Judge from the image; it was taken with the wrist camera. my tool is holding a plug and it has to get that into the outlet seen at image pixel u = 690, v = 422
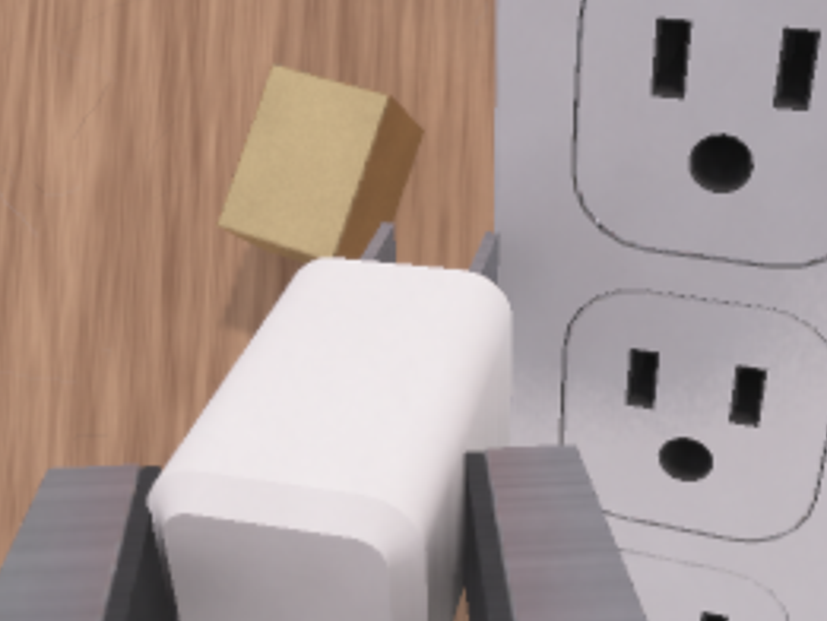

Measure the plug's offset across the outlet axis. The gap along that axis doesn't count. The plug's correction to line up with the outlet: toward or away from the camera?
Away
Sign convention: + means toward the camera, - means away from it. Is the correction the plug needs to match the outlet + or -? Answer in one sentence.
The correction is -.
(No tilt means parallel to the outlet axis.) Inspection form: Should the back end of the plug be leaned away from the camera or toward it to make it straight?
The back end should be leaned 2° away from the camera.
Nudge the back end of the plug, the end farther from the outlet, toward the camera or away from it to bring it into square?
Away from it
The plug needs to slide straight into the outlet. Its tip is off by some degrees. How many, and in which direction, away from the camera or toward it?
2 degrees, away from the camera.
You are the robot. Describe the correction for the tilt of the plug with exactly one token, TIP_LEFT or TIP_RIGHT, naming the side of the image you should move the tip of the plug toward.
TIP_RIGHT
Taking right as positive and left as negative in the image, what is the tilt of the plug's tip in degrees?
-5°
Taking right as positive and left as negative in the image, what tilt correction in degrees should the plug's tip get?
5°
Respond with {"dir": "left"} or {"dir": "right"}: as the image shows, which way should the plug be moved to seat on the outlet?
{"dir": "right"}
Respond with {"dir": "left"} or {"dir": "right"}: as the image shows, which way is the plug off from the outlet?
{"dir": "left"}
